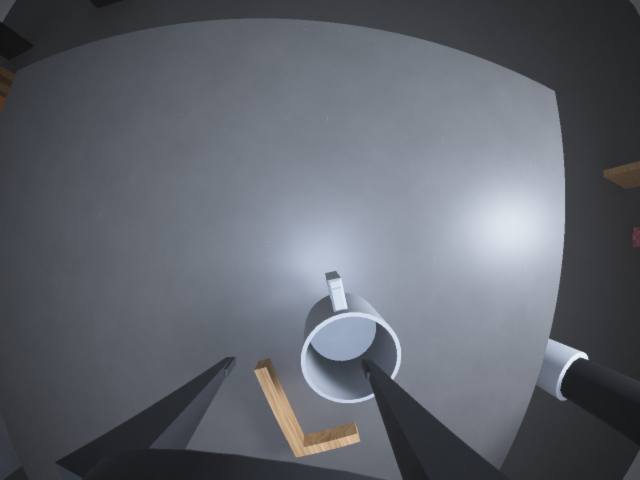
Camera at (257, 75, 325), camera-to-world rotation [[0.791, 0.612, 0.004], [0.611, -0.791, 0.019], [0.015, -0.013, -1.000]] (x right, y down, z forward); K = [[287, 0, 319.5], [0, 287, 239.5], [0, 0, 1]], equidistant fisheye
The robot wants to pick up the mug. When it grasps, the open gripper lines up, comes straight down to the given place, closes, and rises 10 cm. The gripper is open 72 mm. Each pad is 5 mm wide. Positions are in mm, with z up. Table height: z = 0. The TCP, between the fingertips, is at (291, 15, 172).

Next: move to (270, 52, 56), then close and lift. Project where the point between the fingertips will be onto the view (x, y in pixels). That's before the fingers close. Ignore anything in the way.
(310, 271)

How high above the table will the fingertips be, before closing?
56 mm

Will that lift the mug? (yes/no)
no

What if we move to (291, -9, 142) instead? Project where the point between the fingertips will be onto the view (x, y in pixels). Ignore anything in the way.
(279, 369)

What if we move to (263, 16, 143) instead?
(267, 320)
